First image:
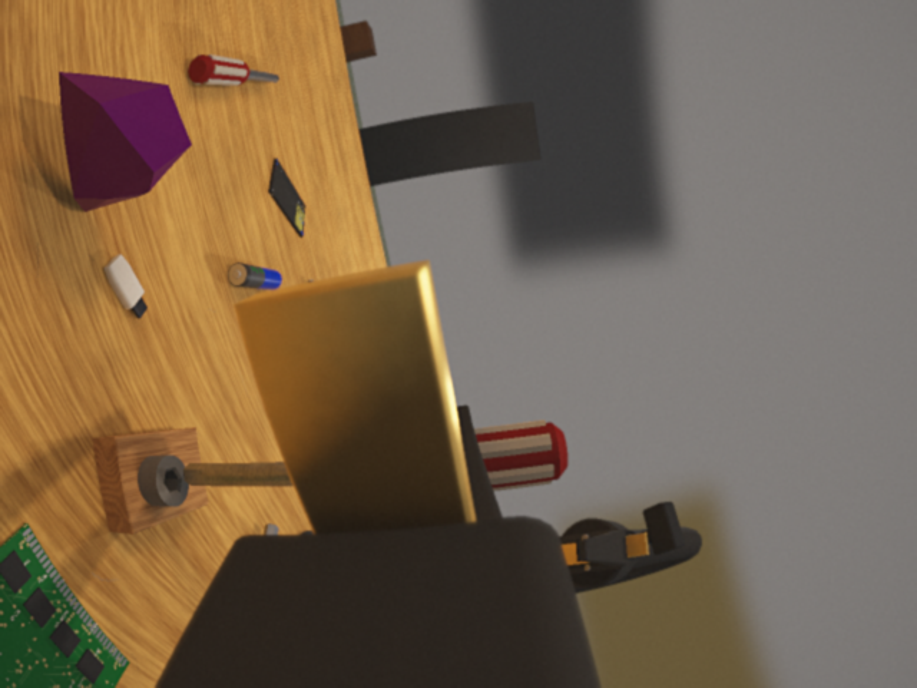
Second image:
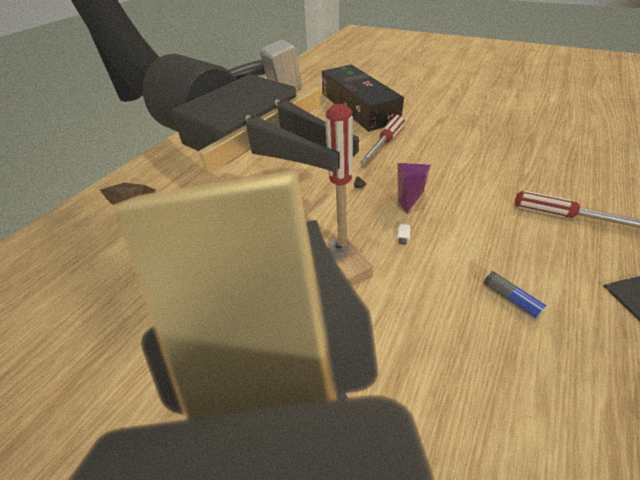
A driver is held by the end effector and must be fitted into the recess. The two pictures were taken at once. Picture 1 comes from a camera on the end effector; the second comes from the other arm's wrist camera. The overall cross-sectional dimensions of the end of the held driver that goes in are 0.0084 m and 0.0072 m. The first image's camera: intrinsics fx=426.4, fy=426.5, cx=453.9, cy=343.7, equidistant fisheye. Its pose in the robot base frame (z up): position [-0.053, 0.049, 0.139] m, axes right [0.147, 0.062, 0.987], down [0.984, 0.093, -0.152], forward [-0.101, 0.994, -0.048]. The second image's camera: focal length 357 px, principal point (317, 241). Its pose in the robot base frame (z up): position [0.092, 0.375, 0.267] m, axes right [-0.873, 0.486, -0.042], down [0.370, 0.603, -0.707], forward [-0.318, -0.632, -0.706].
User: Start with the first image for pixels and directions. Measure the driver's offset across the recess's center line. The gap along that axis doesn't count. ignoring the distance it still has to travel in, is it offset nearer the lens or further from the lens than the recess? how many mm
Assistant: further from the lens, 4.6 mm
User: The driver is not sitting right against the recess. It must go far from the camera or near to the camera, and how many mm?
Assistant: Near to the camera, by 4.6 mm.
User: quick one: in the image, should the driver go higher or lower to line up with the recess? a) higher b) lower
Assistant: b
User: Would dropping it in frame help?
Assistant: Yes
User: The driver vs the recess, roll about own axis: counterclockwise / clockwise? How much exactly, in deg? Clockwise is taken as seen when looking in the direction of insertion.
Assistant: 23° counterclockwise
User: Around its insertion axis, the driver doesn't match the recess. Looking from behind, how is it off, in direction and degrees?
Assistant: Counter-clockwise by 23°
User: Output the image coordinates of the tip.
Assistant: (188, 474)
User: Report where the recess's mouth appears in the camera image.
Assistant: (173, 480)
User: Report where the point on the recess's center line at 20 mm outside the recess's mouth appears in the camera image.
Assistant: (214, 480)
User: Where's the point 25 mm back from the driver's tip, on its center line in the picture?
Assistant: (242, 474)
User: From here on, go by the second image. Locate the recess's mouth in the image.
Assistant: (338, 244)
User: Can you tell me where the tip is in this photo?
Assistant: (342, 244)
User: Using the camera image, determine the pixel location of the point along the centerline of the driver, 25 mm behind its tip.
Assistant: (342, 224)
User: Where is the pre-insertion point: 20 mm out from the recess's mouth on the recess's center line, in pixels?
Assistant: (338, 229)
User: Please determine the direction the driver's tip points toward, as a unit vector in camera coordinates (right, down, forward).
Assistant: [0.07, 0.70, 0.71]
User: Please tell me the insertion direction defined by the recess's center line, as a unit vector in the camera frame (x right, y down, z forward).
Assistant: [0.04, 0.71, 0.71]
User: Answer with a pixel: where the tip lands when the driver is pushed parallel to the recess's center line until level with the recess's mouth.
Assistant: (342, 247)
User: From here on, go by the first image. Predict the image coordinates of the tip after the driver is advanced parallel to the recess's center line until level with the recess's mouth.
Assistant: (180, 474)
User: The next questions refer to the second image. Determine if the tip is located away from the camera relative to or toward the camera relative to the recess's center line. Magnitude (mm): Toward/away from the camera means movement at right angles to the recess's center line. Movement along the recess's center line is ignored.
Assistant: 3.3 mm toward
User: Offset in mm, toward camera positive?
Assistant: 3.3 mm
